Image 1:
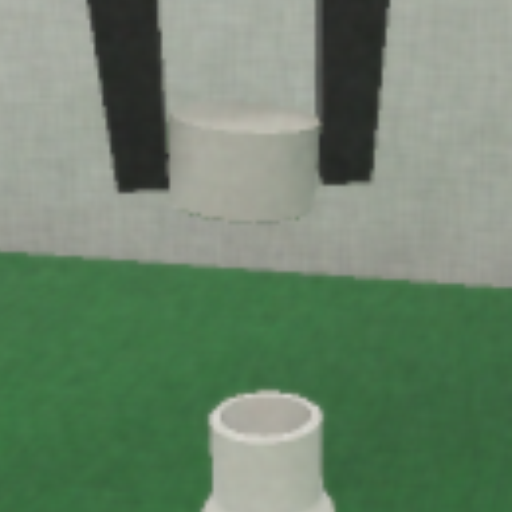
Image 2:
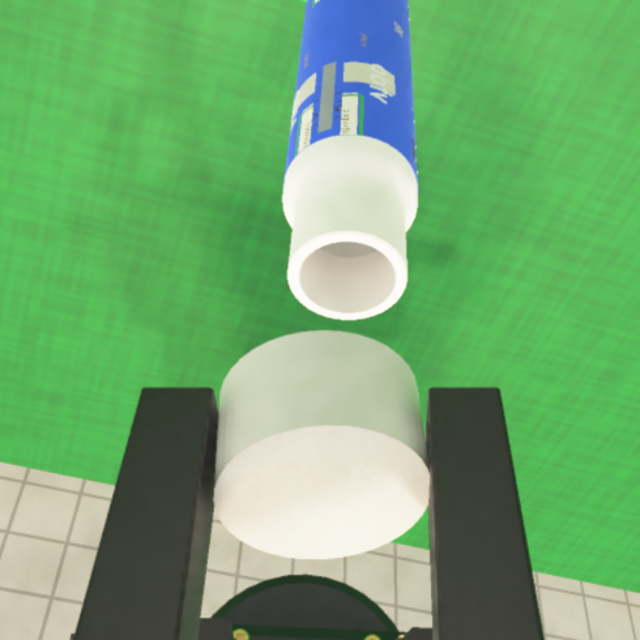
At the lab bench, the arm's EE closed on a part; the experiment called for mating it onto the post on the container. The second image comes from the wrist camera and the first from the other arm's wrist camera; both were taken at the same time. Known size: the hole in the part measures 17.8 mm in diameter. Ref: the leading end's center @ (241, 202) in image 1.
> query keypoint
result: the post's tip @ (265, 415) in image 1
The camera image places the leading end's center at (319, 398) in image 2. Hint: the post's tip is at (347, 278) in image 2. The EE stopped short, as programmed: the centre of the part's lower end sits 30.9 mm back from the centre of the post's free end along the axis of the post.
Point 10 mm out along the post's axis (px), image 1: (263, 355)
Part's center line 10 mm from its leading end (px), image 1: (244, 136)
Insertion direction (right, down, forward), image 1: [0.01, 0.92, 0.40]
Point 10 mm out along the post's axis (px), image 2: (345, 328)
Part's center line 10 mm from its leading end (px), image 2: (322, 472)
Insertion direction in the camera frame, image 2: [0.00, -0.61, 0.79]
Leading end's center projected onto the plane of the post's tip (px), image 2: (330, 223)
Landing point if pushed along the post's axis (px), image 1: (248, 388)

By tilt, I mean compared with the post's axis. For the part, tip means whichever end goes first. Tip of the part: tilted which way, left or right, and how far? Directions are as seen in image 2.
4.7° to the left

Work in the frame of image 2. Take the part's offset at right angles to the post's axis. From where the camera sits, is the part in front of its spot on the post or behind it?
in front

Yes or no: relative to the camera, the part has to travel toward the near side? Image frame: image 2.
No
